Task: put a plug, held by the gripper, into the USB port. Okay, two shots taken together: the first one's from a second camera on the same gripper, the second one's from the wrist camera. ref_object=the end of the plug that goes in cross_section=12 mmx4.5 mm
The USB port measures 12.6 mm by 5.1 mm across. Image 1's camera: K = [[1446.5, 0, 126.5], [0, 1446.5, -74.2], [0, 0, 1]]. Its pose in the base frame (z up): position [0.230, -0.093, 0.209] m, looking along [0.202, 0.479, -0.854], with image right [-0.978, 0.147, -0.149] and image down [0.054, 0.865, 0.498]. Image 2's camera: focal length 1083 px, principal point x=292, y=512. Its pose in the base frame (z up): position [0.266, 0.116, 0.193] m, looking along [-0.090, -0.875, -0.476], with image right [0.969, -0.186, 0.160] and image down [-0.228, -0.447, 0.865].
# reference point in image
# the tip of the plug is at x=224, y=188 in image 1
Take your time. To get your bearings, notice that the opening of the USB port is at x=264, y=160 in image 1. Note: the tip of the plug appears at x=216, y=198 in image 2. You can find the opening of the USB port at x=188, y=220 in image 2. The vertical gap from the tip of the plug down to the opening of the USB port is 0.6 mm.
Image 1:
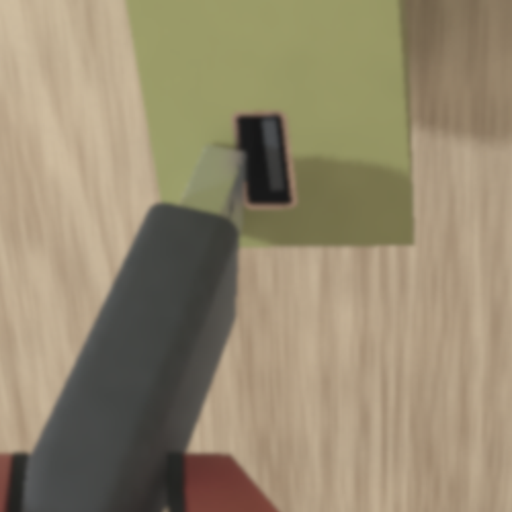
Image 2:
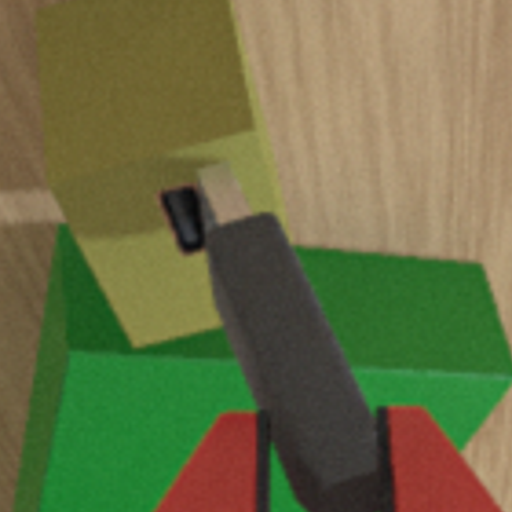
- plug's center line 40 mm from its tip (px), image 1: x=102, y=479
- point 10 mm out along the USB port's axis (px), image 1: x=258, y=222
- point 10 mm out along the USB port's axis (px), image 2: x=197, y=276
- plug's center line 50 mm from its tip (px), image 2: x=350, y=498
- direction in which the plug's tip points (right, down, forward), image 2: [-0.33, -0.81, 0.48]
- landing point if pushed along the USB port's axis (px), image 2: x=215, y=195
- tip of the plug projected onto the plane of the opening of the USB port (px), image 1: x=225, y=185

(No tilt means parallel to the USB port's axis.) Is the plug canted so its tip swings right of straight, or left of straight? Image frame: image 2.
Left

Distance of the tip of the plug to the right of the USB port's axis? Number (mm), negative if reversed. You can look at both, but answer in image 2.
+4.2

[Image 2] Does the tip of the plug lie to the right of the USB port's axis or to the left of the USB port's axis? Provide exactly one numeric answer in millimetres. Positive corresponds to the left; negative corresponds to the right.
-4.2

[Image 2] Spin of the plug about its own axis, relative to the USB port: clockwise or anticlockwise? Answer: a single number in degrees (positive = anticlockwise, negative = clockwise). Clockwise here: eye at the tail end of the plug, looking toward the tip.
-8

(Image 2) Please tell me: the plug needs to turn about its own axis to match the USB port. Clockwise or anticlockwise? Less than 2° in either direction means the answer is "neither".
anticlockwise

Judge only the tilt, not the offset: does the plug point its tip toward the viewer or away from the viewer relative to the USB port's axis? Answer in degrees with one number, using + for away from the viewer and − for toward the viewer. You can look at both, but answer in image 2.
+1

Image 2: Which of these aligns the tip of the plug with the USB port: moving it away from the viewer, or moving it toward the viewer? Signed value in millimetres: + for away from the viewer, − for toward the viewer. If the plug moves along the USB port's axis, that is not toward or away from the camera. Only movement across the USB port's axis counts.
+4.0

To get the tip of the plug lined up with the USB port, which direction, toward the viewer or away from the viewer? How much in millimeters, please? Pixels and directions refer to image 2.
away, 4.0 mm

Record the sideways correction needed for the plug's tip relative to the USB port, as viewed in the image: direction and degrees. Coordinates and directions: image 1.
Left, 10°

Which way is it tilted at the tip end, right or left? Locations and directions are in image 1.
right
